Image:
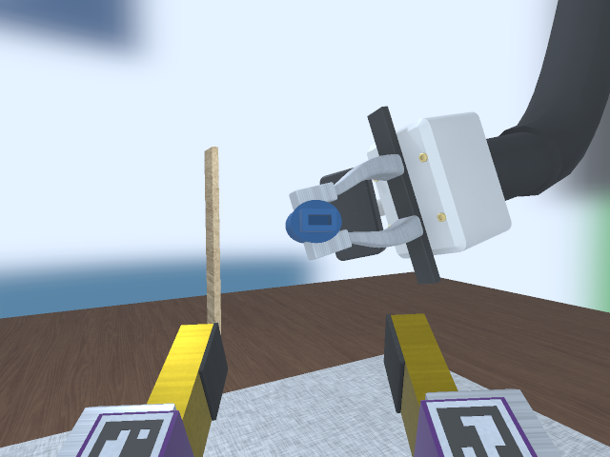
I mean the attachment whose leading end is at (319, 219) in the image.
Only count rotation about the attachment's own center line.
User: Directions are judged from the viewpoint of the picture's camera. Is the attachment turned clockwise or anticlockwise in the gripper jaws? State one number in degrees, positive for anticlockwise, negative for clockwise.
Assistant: -16
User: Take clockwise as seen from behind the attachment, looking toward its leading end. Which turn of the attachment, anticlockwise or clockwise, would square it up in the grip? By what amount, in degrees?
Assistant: 16 degrees clockwise
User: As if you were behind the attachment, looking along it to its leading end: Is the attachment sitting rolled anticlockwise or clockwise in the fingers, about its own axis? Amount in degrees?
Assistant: 16 degrees anticlockwise
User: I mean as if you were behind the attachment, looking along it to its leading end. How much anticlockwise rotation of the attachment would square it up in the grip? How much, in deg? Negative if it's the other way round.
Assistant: -16
